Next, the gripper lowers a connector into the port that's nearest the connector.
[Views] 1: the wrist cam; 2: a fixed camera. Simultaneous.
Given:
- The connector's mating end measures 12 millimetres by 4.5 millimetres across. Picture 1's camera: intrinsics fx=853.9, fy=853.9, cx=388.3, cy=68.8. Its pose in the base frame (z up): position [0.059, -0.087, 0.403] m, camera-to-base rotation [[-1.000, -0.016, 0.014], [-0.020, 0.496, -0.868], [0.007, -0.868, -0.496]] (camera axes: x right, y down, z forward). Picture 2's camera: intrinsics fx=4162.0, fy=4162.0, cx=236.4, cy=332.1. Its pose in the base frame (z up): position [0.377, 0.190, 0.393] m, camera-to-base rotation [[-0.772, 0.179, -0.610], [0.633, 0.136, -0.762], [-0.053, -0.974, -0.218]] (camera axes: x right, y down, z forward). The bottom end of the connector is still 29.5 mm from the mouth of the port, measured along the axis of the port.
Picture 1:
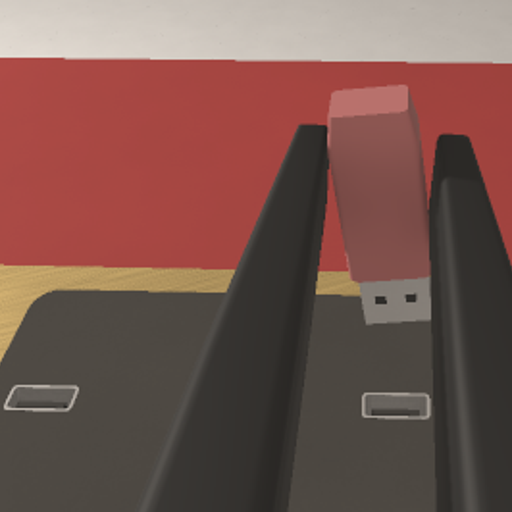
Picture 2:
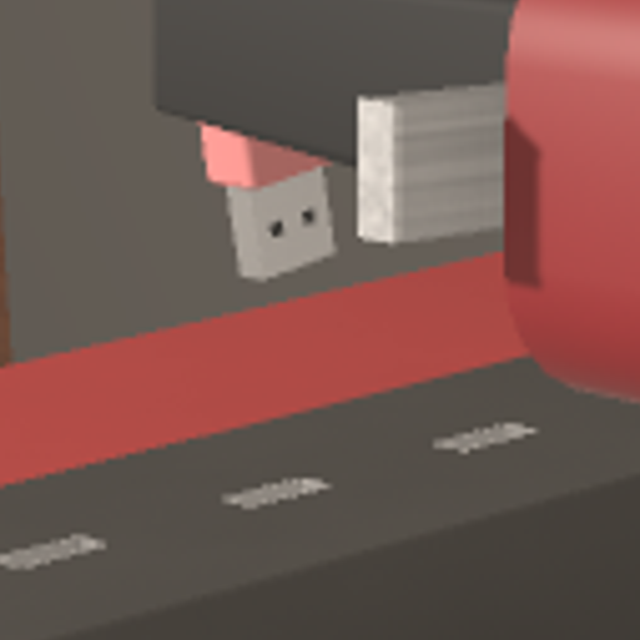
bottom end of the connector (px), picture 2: (288, 265)
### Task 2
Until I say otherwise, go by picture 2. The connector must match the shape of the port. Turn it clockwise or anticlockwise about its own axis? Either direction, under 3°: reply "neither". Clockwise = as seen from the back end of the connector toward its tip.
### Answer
neither
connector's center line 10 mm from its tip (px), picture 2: (276, 187)
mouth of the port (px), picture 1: (395, 405)
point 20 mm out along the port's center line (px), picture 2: (268, 336)
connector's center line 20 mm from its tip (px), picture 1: (387, 226)
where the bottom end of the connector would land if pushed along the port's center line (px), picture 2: (300, 497)
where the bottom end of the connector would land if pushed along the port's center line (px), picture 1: (397, 423)
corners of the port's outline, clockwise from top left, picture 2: (225, 499), (302, 479), (327, 485), (251, 505)
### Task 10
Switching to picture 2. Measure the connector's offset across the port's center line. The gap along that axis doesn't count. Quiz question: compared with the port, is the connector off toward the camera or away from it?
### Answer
Toward it
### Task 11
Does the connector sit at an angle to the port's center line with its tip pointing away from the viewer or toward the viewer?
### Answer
away
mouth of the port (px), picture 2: (276, 492)
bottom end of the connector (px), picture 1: (399, 313)
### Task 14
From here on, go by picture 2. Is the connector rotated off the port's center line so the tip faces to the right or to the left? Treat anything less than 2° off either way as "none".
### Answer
right
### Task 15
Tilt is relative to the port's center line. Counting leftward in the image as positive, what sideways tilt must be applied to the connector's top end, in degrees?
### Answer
-6°
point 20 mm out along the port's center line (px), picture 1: (397, 334)
